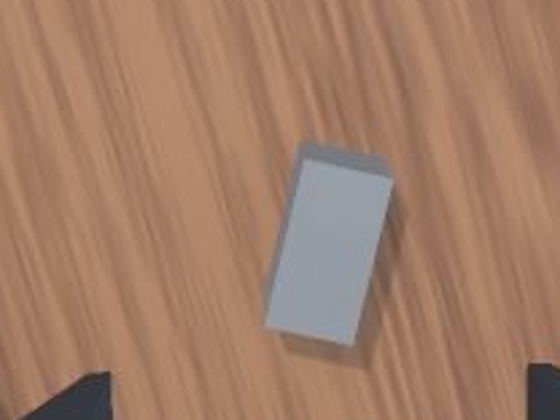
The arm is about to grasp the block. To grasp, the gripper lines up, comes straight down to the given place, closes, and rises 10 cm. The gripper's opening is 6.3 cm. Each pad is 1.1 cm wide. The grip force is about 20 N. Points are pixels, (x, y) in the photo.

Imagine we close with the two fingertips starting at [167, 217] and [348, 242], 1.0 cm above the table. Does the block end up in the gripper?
No
